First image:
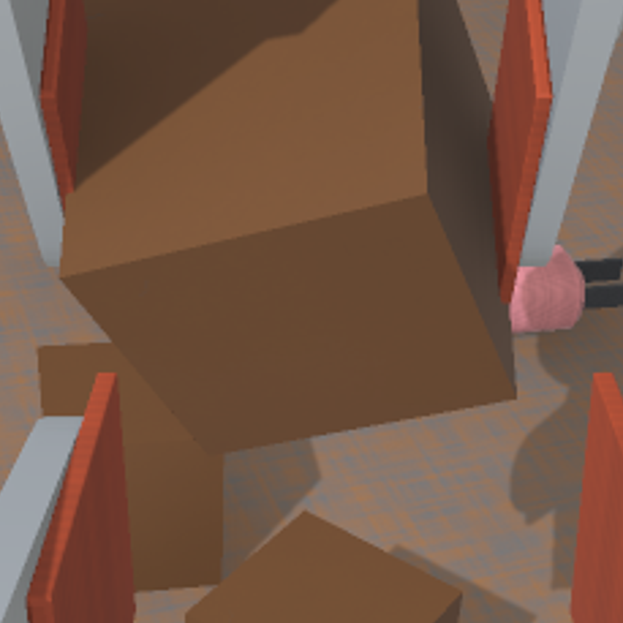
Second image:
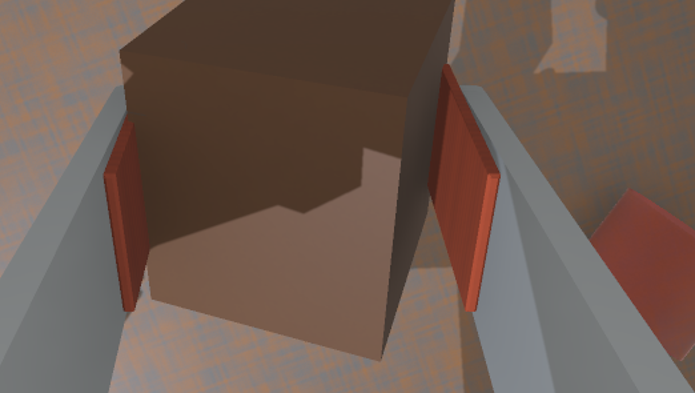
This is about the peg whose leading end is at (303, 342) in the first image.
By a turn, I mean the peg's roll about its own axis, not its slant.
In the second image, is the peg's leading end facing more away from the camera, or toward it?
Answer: away

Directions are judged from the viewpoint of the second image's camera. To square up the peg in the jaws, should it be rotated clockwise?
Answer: no

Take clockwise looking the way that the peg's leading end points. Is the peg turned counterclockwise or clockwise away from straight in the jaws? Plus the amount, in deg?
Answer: 20° clockwise

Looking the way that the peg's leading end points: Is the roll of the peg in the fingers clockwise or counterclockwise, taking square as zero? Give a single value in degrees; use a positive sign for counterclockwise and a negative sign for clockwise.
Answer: -20

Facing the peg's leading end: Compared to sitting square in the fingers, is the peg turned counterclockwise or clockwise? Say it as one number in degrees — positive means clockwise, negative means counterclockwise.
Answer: -20
